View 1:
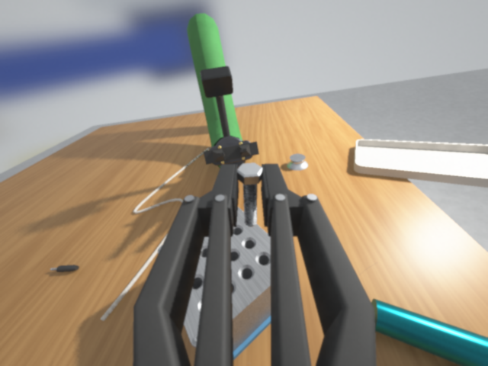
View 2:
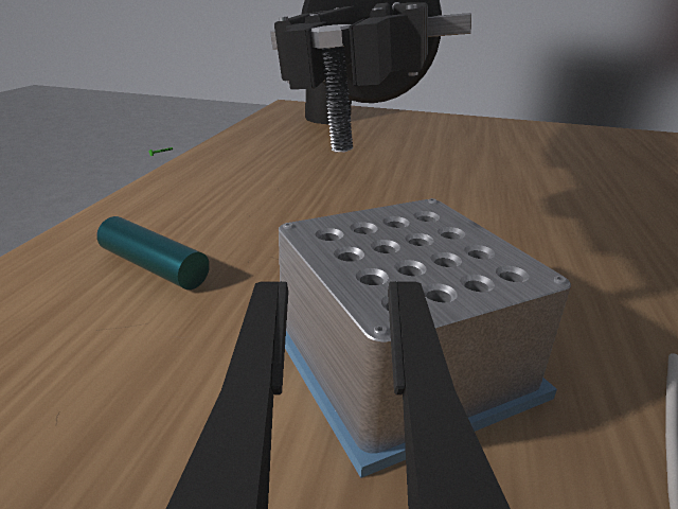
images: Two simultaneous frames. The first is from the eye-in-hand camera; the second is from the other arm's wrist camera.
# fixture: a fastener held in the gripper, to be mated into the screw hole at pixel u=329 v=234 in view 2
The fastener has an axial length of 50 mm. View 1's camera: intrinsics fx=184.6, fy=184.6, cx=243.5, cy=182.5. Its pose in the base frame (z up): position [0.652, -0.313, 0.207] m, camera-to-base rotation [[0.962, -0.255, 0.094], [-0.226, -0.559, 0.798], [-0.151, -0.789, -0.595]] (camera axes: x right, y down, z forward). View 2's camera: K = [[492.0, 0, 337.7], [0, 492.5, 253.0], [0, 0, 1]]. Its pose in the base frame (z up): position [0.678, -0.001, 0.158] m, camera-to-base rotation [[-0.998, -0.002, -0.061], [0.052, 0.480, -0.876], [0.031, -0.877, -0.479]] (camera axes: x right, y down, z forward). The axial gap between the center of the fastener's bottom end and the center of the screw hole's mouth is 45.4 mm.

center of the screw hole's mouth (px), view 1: (263, 258)
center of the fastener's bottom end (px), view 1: (250, 222)
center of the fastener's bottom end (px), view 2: (342, 149)
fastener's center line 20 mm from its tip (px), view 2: (338, 103)
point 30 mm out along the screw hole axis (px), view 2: (330, 177)
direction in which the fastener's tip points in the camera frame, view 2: [0.09, 0.87, 0.48]
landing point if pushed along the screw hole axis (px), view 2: (339, 239)
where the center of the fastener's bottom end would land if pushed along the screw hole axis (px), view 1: (256, 254)
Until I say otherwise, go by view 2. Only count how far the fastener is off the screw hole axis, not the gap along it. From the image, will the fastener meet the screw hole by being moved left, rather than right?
Yes
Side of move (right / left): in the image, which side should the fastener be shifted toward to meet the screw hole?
Left
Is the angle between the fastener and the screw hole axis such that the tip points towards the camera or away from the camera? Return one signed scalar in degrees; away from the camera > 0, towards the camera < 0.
0
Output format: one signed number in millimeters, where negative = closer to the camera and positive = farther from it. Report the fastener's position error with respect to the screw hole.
-5.8
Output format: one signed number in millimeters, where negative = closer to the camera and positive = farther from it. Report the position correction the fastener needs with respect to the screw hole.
5.8
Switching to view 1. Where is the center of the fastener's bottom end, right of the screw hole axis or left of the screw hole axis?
left
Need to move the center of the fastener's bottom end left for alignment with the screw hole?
no
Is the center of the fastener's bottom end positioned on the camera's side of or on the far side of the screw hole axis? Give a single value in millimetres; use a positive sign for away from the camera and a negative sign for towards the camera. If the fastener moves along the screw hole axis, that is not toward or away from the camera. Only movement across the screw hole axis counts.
5.4
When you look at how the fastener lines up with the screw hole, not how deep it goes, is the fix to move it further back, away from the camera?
No
